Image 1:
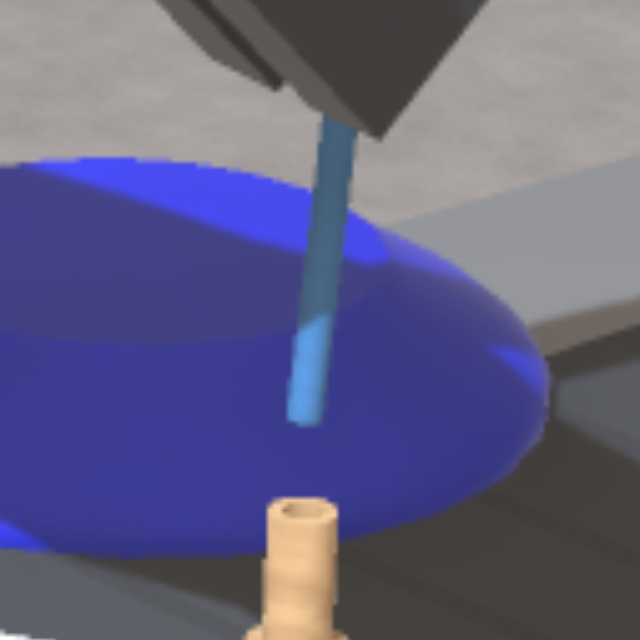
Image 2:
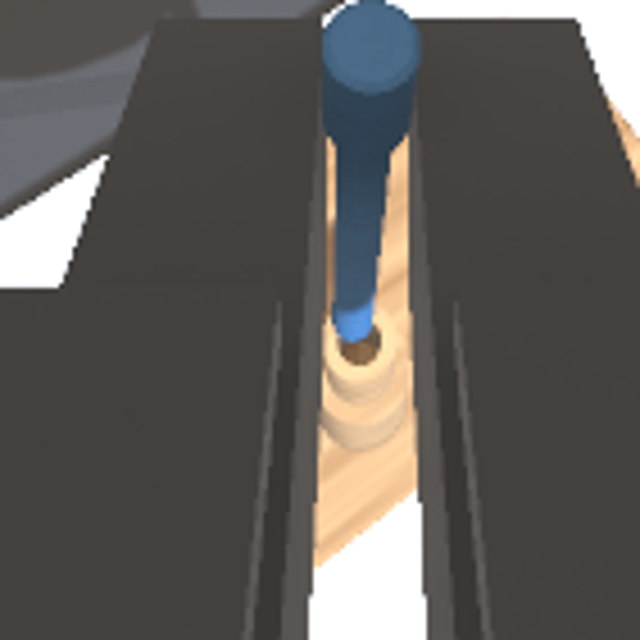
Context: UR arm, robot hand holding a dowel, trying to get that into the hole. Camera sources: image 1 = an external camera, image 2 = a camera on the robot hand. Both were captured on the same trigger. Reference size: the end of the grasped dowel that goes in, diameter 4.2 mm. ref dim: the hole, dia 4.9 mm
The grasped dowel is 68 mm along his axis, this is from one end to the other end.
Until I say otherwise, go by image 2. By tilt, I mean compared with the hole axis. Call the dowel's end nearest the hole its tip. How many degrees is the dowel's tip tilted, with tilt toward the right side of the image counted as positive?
-2°
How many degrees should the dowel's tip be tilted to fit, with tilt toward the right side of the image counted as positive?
2°
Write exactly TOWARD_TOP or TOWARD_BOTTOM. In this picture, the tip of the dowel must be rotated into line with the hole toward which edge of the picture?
TOWARD_TOP
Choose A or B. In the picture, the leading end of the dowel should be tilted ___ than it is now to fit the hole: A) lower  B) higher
B
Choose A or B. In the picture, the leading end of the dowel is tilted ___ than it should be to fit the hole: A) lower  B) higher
A
